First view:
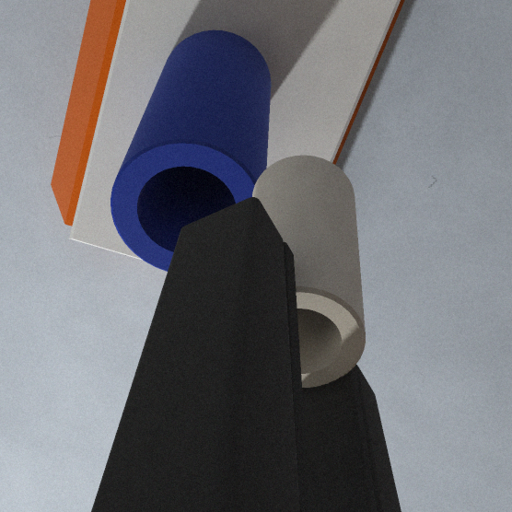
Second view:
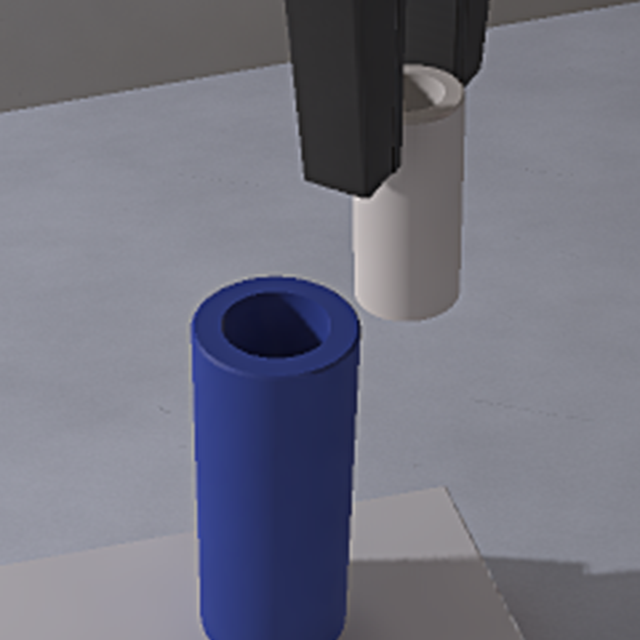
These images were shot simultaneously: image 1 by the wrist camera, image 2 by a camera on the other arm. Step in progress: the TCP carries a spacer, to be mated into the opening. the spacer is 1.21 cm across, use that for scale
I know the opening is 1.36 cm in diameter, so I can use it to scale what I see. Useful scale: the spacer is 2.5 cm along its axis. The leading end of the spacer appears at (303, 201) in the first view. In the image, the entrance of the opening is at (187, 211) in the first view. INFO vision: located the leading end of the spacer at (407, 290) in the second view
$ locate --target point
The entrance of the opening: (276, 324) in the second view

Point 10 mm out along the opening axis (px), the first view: (178, 250)
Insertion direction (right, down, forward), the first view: [0.03, -0.51, 0.86]
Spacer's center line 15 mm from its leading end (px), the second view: (407, 177)
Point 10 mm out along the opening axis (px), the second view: (276, 256)
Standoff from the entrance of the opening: 11 mm
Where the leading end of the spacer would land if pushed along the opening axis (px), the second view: (401, 367)
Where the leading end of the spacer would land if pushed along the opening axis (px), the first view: (301, 160)
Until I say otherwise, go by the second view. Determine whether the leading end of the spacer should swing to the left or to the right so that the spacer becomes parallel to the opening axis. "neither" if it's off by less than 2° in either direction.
Left
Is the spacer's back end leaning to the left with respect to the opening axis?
Yes
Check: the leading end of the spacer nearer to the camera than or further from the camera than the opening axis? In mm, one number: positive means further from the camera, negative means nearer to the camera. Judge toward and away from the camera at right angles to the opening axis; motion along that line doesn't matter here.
-8
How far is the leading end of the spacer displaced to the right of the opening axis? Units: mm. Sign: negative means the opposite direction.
+15
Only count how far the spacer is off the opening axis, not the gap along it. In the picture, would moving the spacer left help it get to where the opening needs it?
Yes
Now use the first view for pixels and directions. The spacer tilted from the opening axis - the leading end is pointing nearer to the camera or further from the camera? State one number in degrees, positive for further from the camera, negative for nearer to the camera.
-3
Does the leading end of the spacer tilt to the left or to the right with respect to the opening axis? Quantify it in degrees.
2° right
